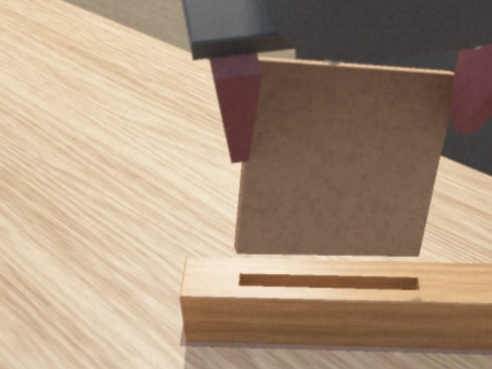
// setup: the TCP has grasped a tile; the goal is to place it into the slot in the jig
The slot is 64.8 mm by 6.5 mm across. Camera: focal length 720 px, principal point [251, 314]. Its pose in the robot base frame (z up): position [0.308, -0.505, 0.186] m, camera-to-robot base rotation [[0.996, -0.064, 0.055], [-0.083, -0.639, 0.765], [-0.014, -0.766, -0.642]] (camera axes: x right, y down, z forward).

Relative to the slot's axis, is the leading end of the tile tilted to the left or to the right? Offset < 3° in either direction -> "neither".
Left

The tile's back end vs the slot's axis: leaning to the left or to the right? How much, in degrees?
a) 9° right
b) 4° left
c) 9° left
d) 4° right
d

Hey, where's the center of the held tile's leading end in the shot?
[328, 252]

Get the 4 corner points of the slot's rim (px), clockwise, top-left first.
[239, 273], [418, 277], [419, 290], [238, 286]

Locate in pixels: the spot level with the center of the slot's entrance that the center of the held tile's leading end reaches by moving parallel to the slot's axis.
[325, 286]

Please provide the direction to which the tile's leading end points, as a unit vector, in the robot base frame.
[-0.13, -0.22, -0.97]

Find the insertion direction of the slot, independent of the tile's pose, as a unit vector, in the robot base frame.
[0.02, 0.16, -0.99]

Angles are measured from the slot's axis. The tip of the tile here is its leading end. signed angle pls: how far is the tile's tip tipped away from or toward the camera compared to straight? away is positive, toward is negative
-23°

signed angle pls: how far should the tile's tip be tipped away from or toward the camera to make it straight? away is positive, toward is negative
+23°

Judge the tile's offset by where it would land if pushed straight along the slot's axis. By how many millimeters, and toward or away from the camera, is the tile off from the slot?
2.5 mm toward the camera.

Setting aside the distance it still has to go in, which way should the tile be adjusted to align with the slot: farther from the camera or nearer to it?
Farther

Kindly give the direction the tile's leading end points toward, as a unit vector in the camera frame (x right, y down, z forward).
[-0.09, 0.89, 0.45]

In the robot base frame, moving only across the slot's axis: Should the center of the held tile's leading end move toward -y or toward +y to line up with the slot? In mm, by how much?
+y, 2.2 mm

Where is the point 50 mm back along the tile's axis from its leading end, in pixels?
[350, 102]

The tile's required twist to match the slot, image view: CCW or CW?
CW

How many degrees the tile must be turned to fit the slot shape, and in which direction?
13° clockwise

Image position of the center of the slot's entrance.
[328, 281]

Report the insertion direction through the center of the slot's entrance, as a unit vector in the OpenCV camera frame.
[0.02, 0.65, 0.76]
